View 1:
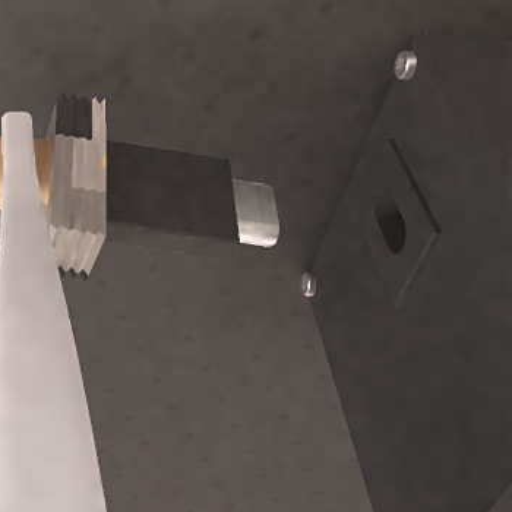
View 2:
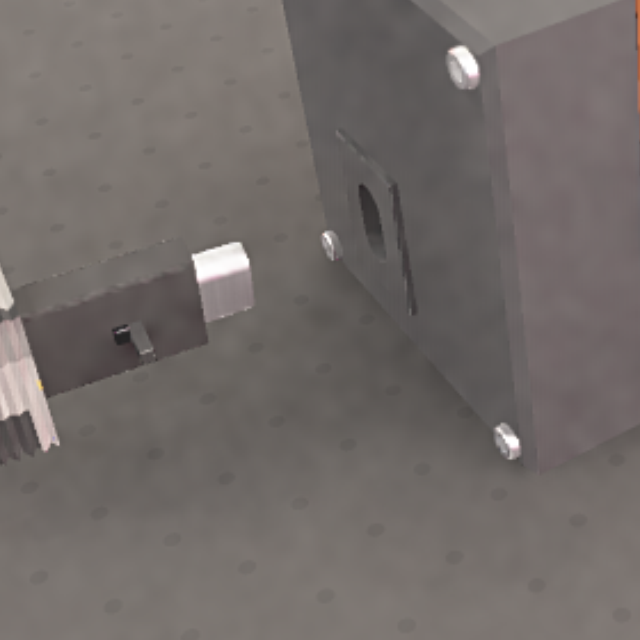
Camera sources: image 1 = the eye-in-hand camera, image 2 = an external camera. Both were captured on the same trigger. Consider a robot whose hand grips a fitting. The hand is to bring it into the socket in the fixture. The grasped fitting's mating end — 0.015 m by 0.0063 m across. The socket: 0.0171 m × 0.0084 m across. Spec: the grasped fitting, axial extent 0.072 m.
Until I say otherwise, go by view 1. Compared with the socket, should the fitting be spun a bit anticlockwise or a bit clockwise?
anticlockwise
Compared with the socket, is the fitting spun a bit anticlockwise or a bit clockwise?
clockwise
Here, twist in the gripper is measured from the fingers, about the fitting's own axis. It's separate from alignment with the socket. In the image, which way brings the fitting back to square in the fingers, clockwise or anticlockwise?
anticlockwise
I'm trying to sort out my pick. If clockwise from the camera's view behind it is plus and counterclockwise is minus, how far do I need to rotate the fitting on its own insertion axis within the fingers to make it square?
-13°
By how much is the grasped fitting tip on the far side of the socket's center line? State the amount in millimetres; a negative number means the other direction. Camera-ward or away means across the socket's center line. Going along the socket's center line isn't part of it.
-0.2
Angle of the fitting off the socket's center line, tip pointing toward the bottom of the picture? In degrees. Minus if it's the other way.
3
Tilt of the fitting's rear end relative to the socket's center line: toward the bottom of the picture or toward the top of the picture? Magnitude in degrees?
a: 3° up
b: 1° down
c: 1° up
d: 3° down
a
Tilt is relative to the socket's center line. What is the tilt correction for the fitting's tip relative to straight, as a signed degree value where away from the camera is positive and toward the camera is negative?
-4°
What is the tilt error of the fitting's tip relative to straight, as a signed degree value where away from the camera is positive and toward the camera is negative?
+4°
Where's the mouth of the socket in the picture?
[389, 220]
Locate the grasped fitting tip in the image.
[270, 215]
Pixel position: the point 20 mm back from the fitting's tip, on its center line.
[179, 201]
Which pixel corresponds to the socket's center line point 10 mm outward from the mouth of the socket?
[342, 214]
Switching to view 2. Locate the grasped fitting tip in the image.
[246, 274]
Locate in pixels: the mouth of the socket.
[372, 224]
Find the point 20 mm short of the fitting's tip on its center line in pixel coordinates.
[134, 310]
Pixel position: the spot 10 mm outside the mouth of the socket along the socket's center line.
[323, 244]
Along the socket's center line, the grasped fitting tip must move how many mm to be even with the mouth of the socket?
25.3 mm
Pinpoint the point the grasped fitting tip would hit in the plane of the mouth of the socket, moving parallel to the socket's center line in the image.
[374, 221]
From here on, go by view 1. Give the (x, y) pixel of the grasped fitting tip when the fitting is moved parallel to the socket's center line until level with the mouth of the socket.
[389, 229]
